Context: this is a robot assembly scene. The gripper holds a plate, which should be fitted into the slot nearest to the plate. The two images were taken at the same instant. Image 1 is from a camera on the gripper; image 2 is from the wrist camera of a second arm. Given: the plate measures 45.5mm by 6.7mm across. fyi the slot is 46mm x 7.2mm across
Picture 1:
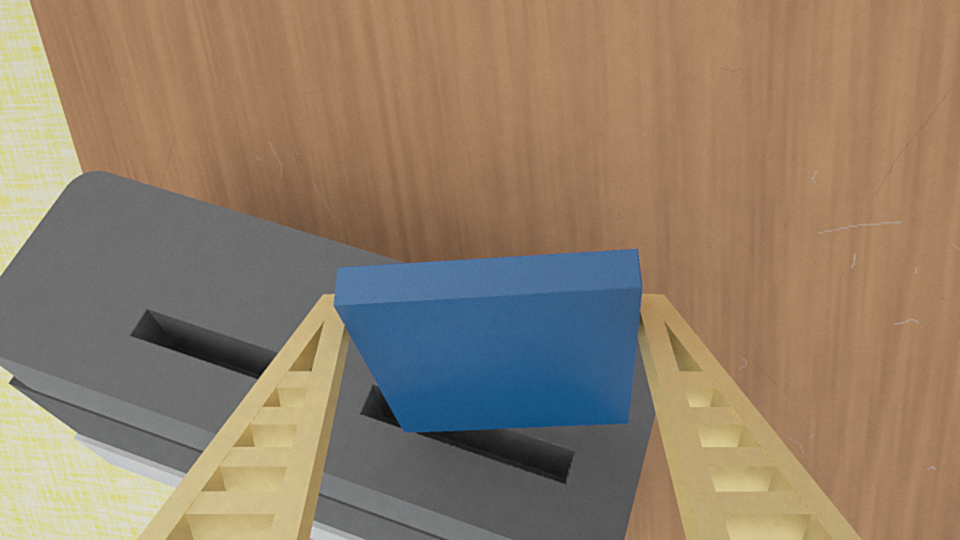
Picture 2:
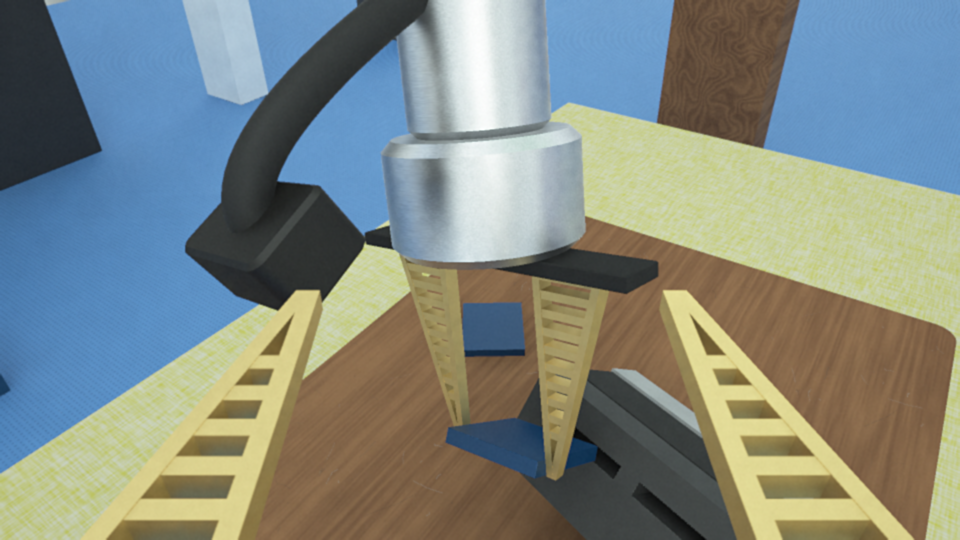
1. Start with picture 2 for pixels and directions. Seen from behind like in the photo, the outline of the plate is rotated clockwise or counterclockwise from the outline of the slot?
counterclockwise
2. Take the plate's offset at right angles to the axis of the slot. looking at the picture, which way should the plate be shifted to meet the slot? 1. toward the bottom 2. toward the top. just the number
1
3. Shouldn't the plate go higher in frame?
No
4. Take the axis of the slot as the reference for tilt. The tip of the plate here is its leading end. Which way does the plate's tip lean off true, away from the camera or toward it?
Away
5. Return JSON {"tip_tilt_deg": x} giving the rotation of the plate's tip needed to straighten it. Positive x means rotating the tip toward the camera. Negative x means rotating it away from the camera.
{"tip_tilt_deg": 6}
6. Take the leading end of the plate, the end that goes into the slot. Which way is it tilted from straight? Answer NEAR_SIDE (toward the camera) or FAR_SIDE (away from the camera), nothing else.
FAR_SIDE
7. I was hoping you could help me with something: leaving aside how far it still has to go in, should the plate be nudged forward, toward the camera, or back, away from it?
forward
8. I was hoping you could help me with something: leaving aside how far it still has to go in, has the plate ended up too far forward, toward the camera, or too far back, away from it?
back
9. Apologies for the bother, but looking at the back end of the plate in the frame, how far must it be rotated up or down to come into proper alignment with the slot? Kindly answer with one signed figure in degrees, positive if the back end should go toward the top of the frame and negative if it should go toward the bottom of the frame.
+5°
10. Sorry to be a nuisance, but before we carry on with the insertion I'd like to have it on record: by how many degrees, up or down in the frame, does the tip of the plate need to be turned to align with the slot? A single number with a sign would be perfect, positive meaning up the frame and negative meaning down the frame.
-5°
